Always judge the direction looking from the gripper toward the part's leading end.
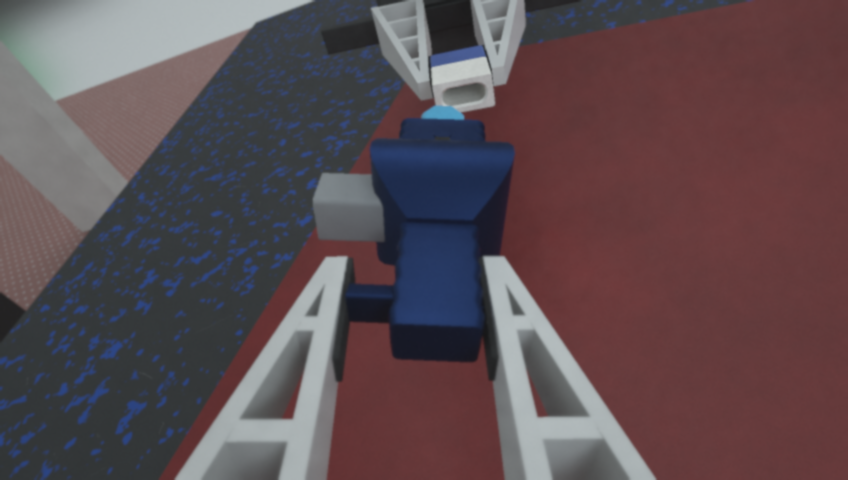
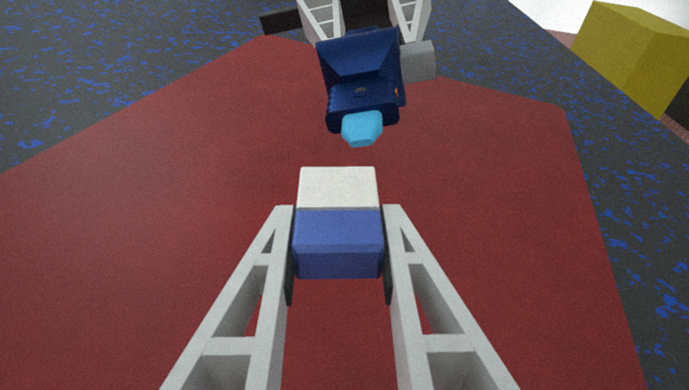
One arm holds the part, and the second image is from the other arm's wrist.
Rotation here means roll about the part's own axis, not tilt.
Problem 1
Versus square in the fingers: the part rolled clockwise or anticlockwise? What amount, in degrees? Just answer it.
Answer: 0°
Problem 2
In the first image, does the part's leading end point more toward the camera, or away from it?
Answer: Away
